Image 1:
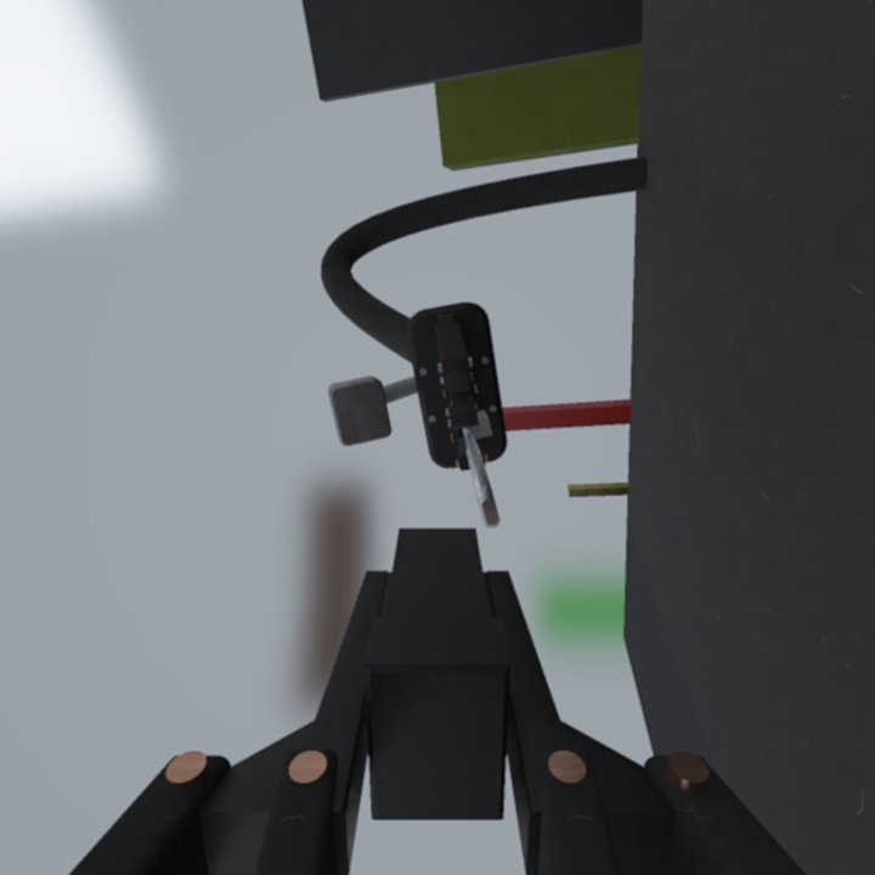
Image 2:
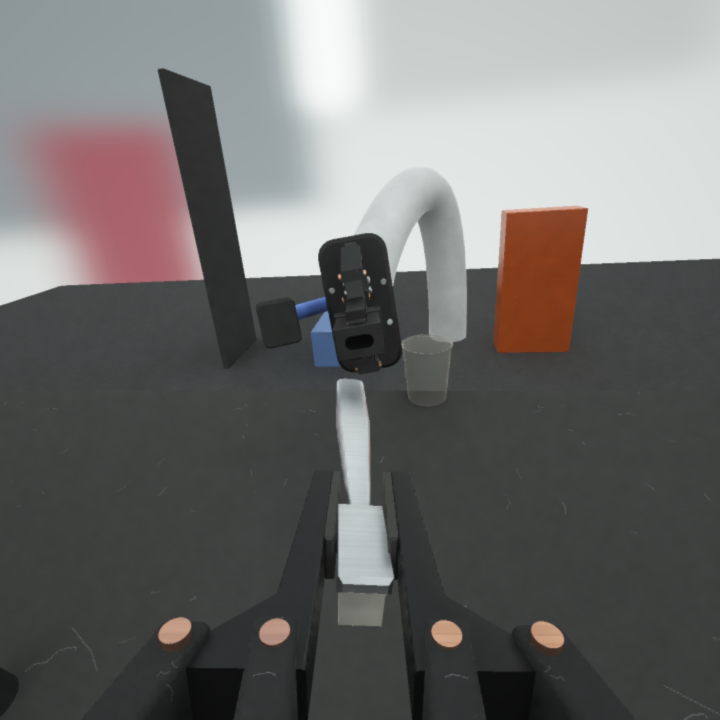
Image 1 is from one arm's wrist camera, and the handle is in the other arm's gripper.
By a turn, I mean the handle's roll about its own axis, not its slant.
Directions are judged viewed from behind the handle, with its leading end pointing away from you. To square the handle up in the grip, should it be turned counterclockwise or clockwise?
counterclockwise
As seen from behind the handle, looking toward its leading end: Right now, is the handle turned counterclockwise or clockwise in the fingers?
clockwise
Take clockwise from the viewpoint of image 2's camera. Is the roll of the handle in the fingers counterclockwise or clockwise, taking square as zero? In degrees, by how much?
clockwise, 5°
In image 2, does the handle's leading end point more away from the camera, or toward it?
away
